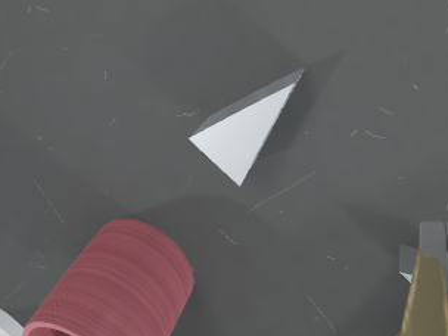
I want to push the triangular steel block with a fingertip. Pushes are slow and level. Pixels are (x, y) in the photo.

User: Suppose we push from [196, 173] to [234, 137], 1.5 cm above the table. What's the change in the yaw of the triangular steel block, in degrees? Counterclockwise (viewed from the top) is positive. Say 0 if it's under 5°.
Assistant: 0
